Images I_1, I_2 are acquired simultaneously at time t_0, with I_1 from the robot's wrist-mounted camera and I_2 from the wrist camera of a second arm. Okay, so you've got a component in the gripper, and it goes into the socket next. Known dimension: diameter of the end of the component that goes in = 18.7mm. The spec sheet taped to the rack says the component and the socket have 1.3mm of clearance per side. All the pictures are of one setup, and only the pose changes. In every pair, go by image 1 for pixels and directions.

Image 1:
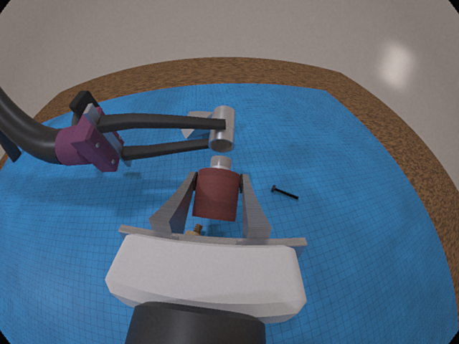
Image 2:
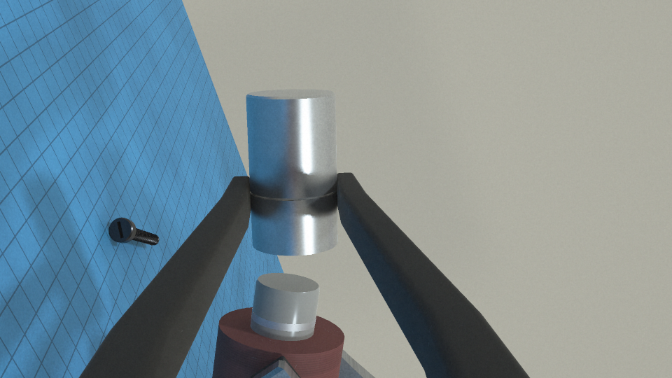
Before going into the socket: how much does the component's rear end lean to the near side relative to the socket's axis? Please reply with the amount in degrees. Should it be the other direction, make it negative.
-9.3

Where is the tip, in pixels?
(221, 159)

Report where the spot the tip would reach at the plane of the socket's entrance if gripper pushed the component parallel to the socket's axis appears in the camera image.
(222, 147)

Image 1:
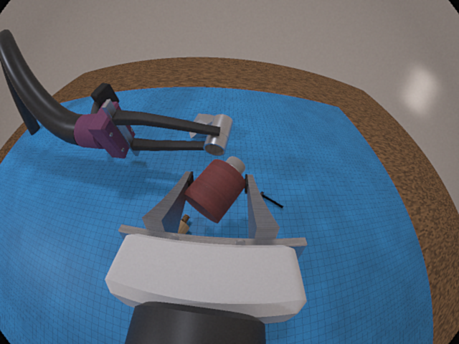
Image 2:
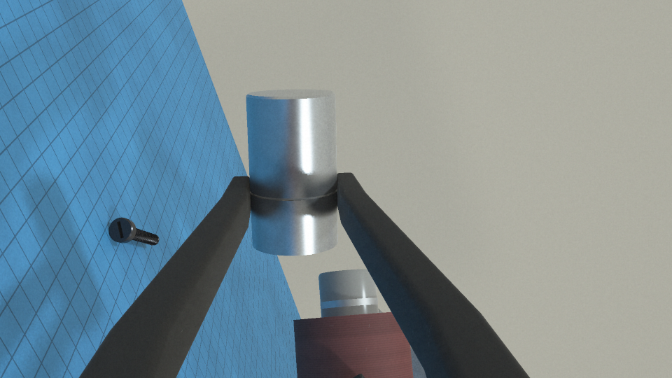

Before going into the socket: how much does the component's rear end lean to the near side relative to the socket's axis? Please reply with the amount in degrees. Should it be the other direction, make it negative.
0.2

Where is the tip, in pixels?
(237, 163)

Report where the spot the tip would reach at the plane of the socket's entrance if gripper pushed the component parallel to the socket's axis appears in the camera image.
(240, 146)

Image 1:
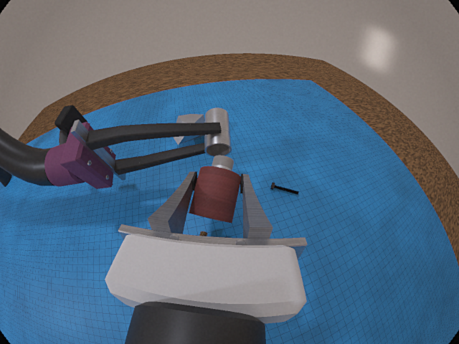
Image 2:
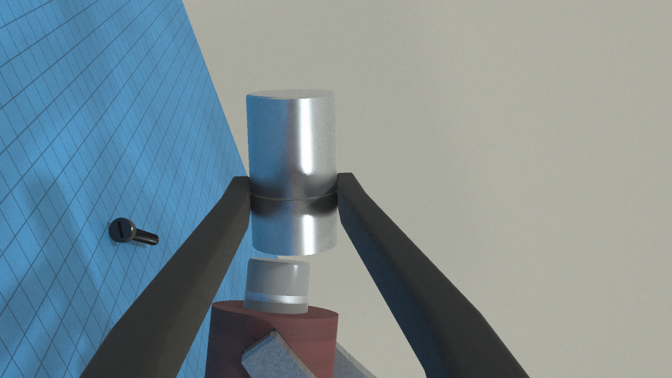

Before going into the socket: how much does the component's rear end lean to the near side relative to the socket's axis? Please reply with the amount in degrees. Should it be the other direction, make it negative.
-6.6

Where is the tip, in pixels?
(224, 159)

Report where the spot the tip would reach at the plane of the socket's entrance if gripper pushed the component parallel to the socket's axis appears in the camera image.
(223, 152)

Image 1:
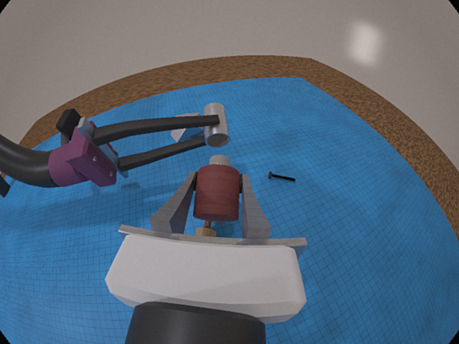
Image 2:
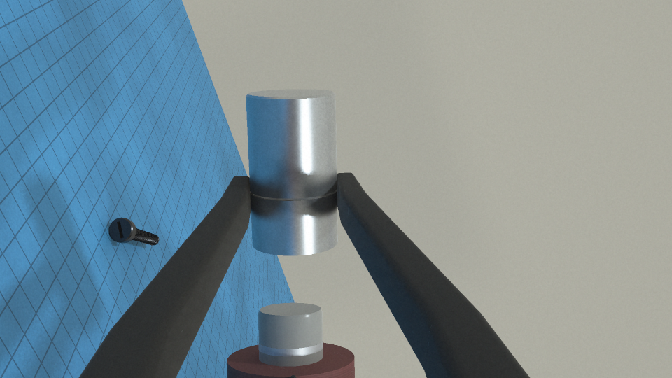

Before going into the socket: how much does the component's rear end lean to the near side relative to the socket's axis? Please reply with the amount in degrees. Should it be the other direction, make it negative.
0.1

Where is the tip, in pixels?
(220, 159)

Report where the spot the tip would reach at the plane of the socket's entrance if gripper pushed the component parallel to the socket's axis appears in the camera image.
(217, 141)
